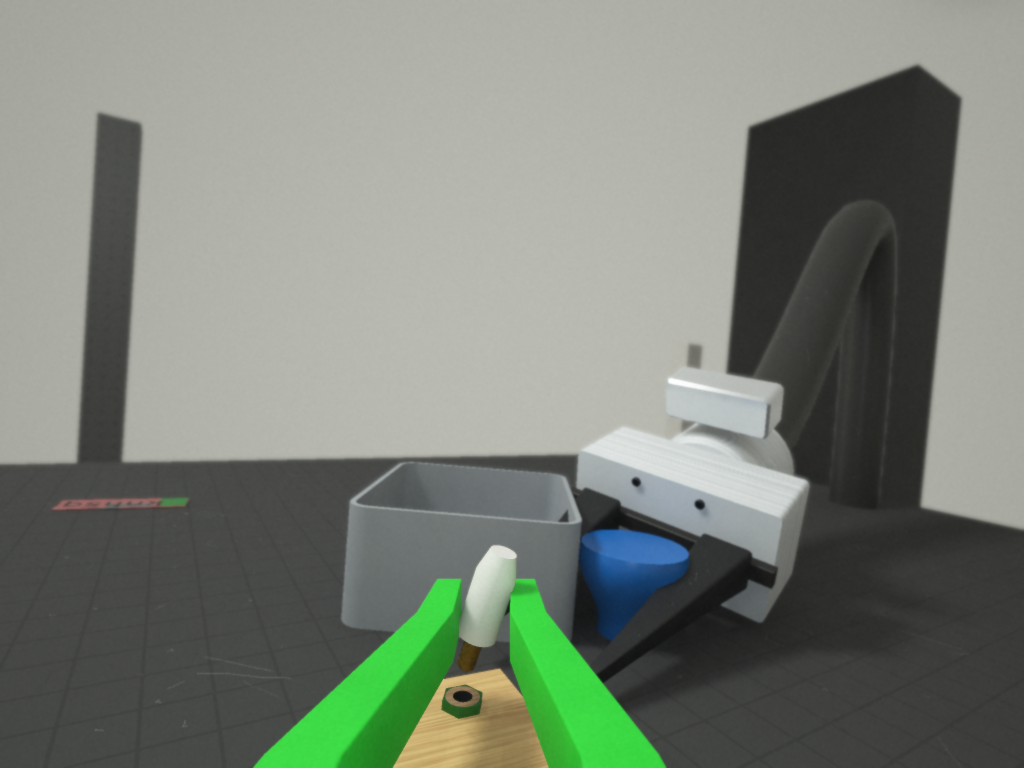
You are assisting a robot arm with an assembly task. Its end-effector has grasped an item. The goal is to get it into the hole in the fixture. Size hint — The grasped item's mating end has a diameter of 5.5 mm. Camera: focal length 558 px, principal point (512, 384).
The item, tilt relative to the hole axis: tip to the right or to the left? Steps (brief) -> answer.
Tip at (465, 667)
30 mm back along its center line: (496, 574)
If it were straight, that would be at (473, 566)
The difference has a component of 23.4 px to the right
At about 3.43 px/mm, that's 23.4 / 3.43 = 6.8 mm
Its top leans asin(6.8 / 30) = 13° that way, so its tip points to the left
Answer: Left
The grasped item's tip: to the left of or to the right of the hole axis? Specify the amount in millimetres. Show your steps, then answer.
Tip at (465, 667), hole at (462, 696)
Gap along the axis ≈ 8.3 mm
Pushed straight in, it lands at (462, 695)
Its miss has a component of 0.1 px to the right
Scale that way ≈ 3.4 px/mm
Offset = 0.1 / 3.4 = 0.0 mm
Answer: 0.0 mm
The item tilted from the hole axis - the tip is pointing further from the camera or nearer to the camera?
Further
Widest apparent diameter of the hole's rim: 20 px
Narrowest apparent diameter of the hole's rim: 12 px
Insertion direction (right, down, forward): [-0.08, 1.00, 0.03]
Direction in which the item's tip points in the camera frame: [-0.31, 0.95, 0.10]
